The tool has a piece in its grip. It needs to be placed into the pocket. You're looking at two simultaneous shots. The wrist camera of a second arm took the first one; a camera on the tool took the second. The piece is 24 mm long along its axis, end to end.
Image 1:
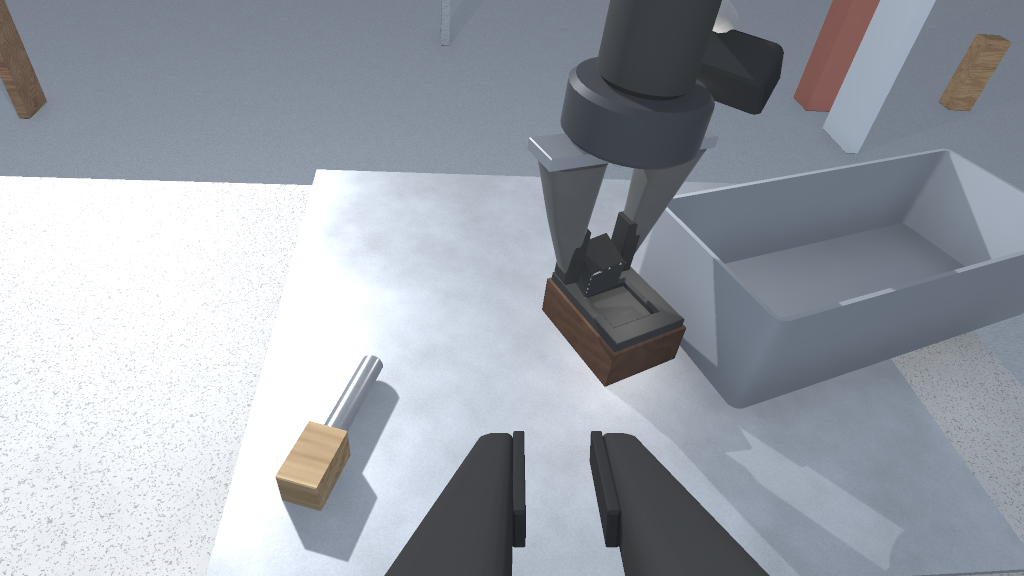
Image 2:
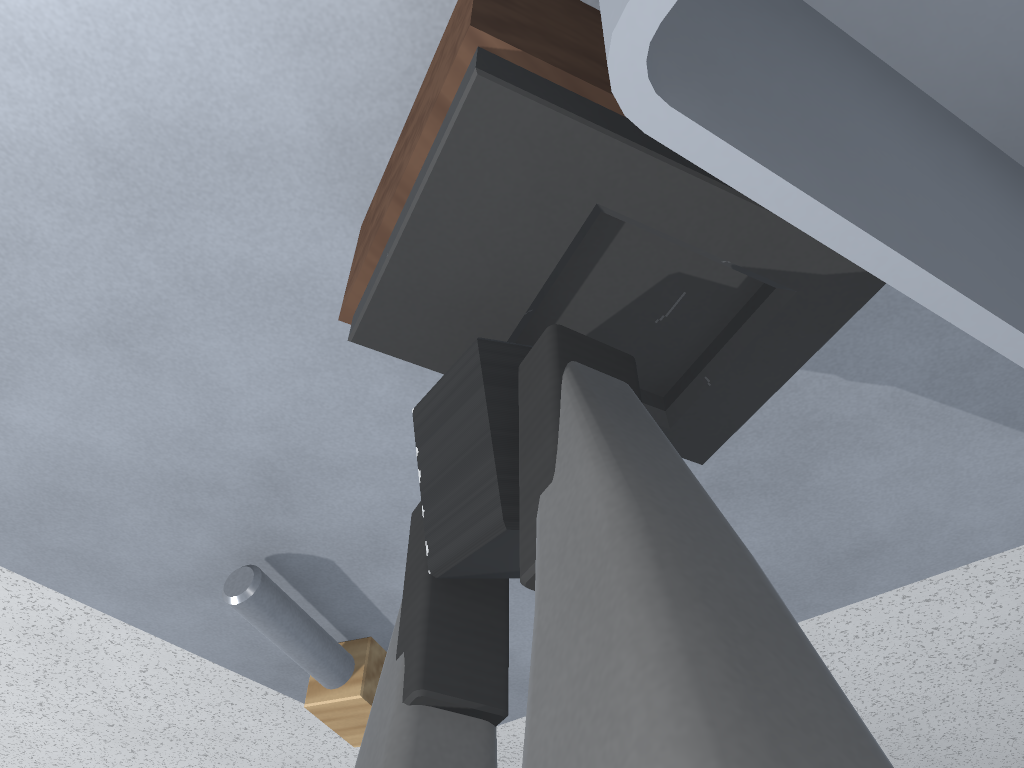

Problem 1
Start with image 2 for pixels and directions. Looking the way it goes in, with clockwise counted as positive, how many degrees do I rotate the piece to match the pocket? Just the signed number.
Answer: -3

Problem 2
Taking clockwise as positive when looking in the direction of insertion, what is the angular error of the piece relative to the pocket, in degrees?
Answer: 3°

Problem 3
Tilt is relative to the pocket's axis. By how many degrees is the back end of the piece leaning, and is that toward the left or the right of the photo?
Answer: 8°, toward the right.

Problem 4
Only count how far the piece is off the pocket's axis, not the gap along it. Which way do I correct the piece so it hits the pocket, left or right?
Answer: right

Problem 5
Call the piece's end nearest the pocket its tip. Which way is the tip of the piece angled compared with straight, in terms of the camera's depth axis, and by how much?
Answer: Toward the camera, 19°

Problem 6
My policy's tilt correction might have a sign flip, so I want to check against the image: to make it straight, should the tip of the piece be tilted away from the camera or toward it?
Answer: The tip should be tilted away from the camera.
